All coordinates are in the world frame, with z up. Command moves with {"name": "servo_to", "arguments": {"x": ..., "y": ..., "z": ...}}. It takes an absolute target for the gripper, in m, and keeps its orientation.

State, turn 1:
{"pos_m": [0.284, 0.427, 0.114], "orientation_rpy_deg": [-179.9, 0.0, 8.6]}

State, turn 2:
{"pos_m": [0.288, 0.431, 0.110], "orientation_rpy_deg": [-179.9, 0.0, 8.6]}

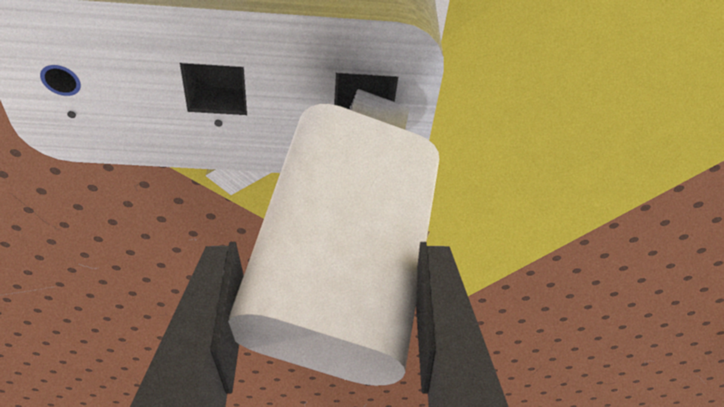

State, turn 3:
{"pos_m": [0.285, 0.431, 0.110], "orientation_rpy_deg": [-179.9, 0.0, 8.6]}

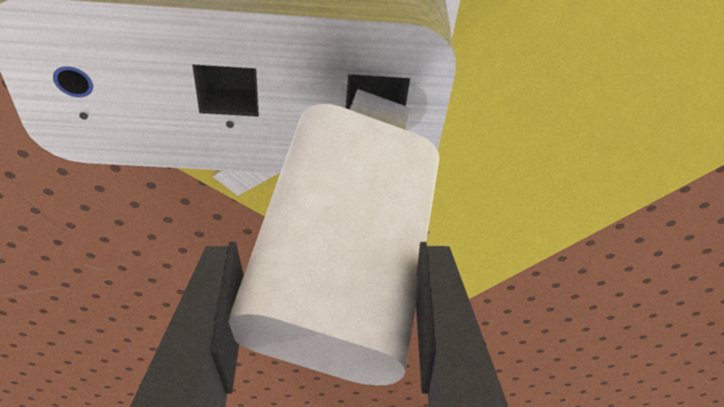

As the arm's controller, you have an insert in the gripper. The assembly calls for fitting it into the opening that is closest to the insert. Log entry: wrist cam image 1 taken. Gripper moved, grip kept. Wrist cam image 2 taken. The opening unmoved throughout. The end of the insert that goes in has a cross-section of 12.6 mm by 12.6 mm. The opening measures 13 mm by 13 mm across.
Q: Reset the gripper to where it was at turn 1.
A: {"name": "servo_to", "arguments": {"x": 0.284, "y": 0.427, "z": 0.114}}

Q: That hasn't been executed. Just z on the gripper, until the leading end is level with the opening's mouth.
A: {"name": "servo_to", "arguments": {"x": 0.285, "y": 0.431, "z": 0.106}}
